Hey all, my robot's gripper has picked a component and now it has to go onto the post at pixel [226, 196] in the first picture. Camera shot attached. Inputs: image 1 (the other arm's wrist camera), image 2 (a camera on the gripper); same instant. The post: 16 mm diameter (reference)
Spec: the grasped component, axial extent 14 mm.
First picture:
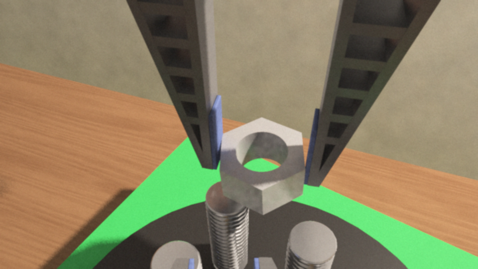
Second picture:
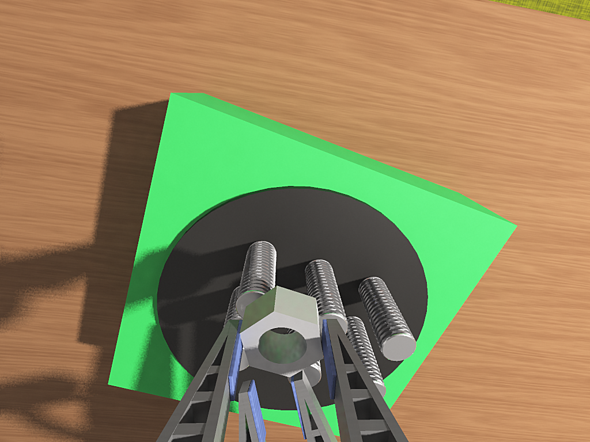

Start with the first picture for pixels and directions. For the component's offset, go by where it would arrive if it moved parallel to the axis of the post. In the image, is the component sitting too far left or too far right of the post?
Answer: Right

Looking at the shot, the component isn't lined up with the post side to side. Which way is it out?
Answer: Right

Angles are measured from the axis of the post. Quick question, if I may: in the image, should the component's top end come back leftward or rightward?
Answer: It should come back 3.0° rightward.

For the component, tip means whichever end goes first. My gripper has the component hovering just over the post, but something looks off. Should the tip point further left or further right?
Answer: Further left.

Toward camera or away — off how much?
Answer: 1 mm away from the camera.
